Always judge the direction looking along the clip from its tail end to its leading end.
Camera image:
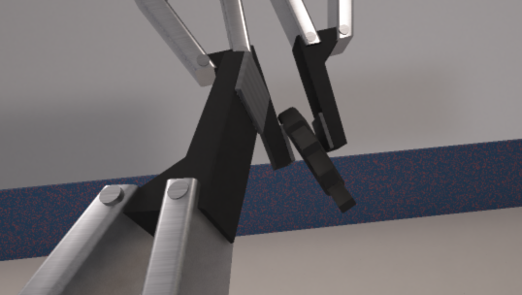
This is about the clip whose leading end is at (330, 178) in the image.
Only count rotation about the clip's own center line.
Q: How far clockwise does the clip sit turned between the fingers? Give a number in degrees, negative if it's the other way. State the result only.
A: 17
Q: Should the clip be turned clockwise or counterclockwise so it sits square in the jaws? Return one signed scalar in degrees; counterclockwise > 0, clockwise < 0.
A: 17
